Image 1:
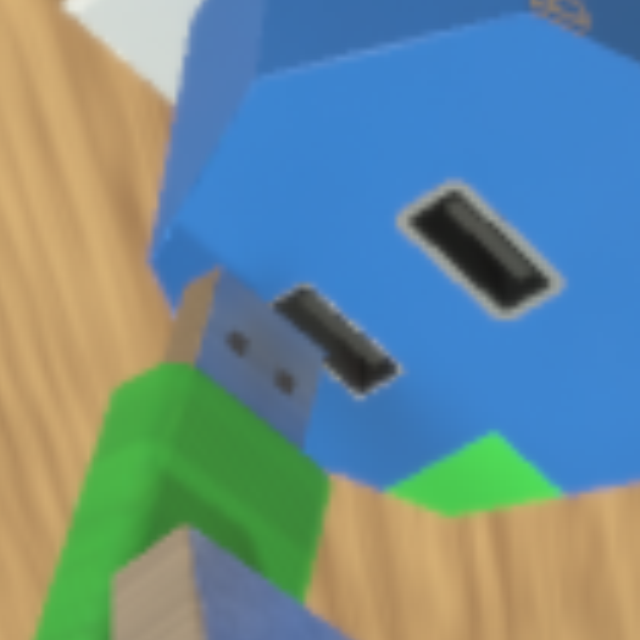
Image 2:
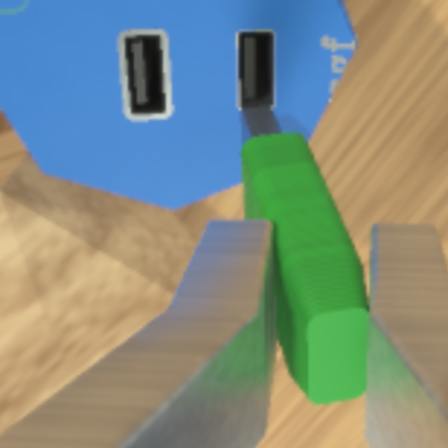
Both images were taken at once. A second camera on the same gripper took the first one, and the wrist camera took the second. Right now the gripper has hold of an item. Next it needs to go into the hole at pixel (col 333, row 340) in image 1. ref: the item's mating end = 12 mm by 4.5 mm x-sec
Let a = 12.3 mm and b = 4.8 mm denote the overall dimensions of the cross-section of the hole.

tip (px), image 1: (256, 318)
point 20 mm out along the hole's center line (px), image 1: (318, 524)
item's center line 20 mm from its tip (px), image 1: (201, 521)
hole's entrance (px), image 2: (256, 70)
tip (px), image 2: (257, 142)
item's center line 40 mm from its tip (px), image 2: (327, 328)
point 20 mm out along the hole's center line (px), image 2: (262, 142)
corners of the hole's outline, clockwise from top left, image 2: (238, 32), (272, 31), (273, 108), (239, 109)
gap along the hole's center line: 5.0 mm
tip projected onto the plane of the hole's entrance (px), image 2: (255, 125)
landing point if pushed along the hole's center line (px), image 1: (261, 276)
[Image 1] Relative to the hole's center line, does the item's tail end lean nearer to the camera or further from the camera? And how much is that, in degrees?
further, 6°
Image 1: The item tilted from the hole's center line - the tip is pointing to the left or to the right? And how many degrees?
right, 7°
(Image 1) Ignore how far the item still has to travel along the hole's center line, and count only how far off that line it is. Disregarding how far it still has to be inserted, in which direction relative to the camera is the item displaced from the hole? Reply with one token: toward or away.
toward
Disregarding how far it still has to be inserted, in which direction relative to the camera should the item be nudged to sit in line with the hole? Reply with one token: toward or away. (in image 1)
away
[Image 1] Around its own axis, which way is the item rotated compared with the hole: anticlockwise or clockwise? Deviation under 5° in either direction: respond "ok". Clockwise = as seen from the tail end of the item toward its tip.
ok
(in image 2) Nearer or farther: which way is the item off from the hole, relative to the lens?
Farther
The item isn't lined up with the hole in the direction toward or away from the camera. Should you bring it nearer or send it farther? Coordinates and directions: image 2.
Nearer
